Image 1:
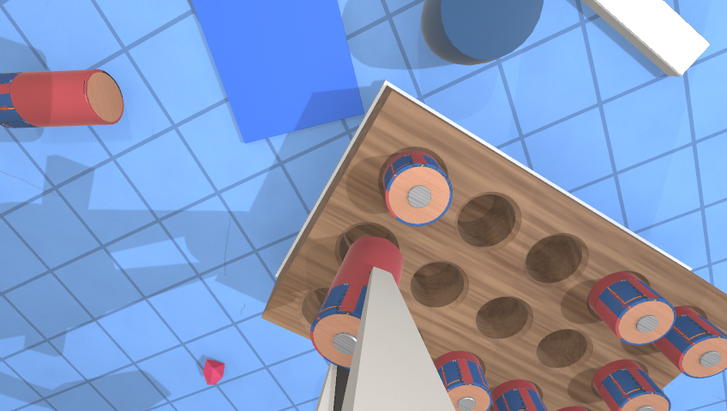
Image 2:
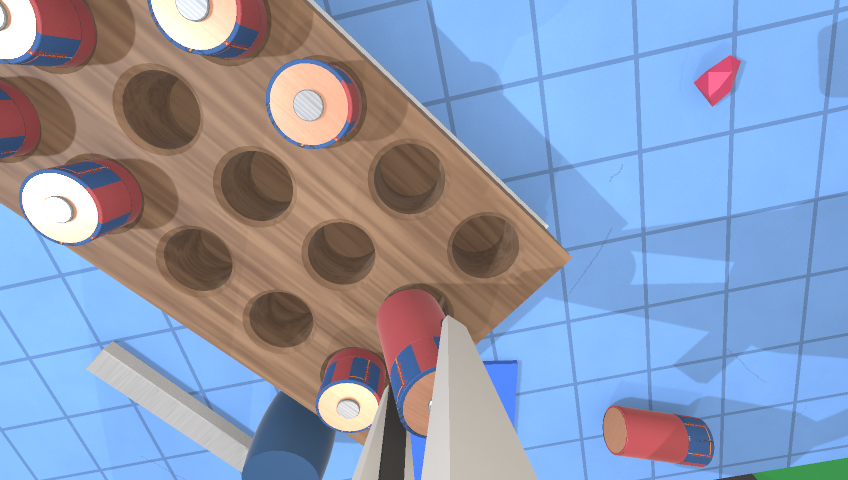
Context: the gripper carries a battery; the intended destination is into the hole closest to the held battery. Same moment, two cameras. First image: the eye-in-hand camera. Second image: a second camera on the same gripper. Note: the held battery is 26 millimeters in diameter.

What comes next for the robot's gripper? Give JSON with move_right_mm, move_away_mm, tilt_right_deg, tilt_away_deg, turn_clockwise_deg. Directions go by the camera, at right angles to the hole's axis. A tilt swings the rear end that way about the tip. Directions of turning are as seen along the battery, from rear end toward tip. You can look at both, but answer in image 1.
{"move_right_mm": -3.7, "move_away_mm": -1.8, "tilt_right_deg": 12, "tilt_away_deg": -3, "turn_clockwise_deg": 0}
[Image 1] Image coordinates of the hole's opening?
[366, 251]
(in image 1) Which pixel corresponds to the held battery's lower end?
[375, 260]
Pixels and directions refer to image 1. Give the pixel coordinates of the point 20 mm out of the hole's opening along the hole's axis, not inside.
[367, 275]
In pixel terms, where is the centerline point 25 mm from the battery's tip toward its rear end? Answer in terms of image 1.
[363, 294]
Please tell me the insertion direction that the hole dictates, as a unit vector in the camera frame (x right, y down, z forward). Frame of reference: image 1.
[0.01, -0.37, 0.93]
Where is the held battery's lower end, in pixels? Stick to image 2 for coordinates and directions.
[408, 318]
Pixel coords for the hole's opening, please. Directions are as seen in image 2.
[417, 316]
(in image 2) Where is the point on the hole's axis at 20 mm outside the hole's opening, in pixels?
[416, 344]
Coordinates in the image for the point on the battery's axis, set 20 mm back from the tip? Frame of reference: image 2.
[419, 346]
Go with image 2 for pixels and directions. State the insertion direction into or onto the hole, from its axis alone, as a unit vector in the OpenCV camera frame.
[-0.01, -0.34, 0.94]
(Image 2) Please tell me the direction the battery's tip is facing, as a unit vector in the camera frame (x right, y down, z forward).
[-0.23, -0.32, 0.92]
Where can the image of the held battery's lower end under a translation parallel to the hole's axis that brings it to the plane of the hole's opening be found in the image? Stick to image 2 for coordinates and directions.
[409, 311]
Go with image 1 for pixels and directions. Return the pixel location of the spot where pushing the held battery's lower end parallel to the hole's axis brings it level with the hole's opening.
[374, 254]
